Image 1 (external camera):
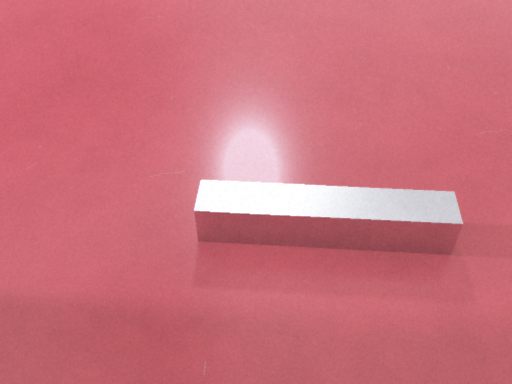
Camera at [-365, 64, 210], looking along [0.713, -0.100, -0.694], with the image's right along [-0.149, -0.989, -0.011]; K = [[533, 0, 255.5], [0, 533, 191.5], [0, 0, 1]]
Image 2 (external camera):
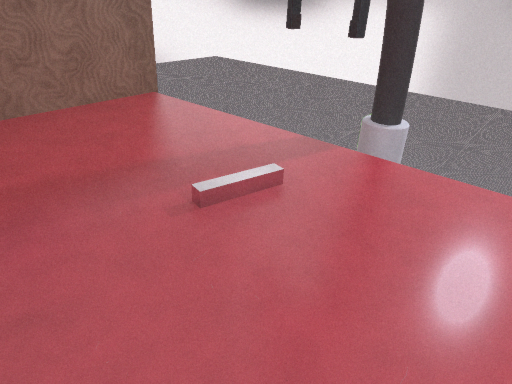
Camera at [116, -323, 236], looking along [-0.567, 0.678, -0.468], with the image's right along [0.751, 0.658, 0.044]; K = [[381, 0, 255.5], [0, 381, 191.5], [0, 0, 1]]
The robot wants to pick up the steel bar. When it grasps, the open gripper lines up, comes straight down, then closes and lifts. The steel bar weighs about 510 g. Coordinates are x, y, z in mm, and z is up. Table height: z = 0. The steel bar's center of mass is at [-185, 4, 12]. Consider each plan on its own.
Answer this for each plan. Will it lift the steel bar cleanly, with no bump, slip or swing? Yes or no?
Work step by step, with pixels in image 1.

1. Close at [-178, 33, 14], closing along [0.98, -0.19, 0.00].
Open fingertips: [263, 284] and [268, 152]
Their height above the table: 14 mm
Way in: clear.
The fingers overlap it by 9 mm from their tips.
Width at the pads: 22 mm
Once gripped, the pads press on it head-on.
Weight: about 510 g
Center of mass: [324, 216], 30 mm horizontally from the middle of where it's gripped
The pads can hold that.
Answer: Yes

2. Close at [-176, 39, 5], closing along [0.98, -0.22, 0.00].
Open fingertips: [246, 292] and [259, 163]
Their height above the table: 5 mm
Way in: clear.
The fingers overlap it by 18 mm from their tips.
Width at the pads: 22 mm
Once gripped, the pads press on it head-on.
Weight: about 510 g
Center of mass: [324, 216], 36 mm horizontally from the middle of where it's gripped
The pads can hold that.
Answer: Yes

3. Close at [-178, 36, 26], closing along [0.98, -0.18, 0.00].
Open fingertips: [258, 268] and [262, 136]
Their height above the table: 26 mm
Way in: clear.
Between the pads: nothing. They close 3 mm short of it.
Answer: No

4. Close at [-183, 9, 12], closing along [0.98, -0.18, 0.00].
Open fingertips: [320, 289] and [311, 157]
Their height above the table: 12 mm
Way in: clear.
The fingers overlap it by 11 mm from their tips.
Width at the pads: 22 mm
Once gripped, the pads press on it head-on.
Weight: about 510 g
Center of mass: [324, 216], 4 mm horizontally from the middle of where it's gripped
The pads can hold that.
Answer: Yes

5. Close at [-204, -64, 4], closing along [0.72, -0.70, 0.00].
Open fingertips: [427, 301] and [491, 187]
Their height above the table: 4 mm
Way in: clear.
The fingers overlap it by 19 mm from their tips.
They meet a corner or a slope.
That's too steep for friction to hold.
Answer: No
